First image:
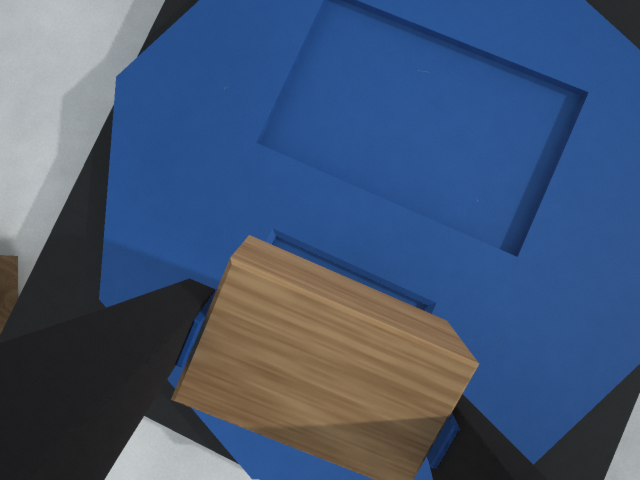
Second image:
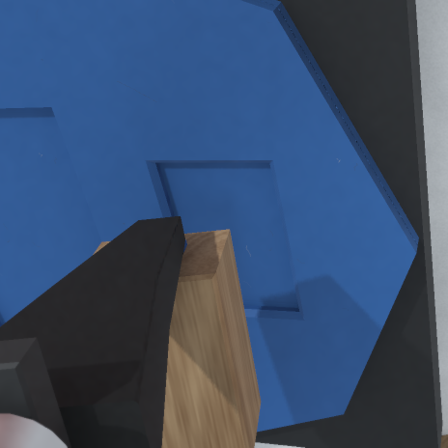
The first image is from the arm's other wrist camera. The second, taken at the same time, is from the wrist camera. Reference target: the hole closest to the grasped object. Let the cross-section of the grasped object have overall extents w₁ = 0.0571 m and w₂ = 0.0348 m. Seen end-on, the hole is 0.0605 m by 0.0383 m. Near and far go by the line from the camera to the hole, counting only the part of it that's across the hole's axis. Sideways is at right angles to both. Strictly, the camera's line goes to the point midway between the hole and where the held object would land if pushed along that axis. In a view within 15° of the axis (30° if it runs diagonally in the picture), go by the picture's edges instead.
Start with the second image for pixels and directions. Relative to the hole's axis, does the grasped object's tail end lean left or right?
right
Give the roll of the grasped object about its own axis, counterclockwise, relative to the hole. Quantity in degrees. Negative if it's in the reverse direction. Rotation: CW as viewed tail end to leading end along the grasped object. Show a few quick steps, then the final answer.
Across its leading end, its midline runs from [129, 329] to [243, 318]
Matched to the hole, that would run from [129, 329] to [243, 318]
So it's rolled about 0°
So: 0
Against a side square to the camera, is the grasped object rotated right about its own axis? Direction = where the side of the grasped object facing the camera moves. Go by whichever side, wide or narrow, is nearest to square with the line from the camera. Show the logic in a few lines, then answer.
Across its leading end, its midline runs from [129, 329] to [243, 318]
Square to the camera, that would run from [129, 306] to [241, 341]
So it's rolled about 27° left
So: no
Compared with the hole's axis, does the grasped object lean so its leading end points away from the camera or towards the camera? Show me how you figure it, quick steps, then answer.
Leading end at [186, 323]
20 mm back along its center line: [170, 368]
If it were straight, that would be at [155, 378]
The difference has a component of 12.9 px towards the camera
At about 2.39 px/mm, that's 12.9 / 2.39 = 5.4 mm
Its tail end leans asin(5.4 / 20) = 16° that way, so its leading end points away from the camera
So: away
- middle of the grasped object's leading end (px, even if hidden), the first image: [322, 334]
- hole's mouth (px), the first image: [328, 318]
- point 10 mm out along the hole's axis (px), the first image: [327, 321]
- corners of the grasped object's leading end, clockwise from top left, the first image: [251, 238], [441, 321], [387, 420], [205, 346]
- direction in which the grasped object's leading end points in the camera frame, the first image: [0.00, -0.20, 0.98]
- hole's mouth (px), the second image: [229, 244]
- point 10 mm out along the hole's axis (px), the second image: [218, 263]
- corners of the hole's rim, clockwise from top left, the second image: [152, 165], [267, 165], [298, 315], [196, 309]
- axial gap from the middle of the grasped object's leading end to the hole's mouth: 37.0 mm
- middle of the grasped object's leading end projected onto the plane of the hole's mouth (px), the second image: [229, 244]
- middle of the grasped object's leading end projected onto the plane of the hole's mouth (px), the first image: [328, 319]
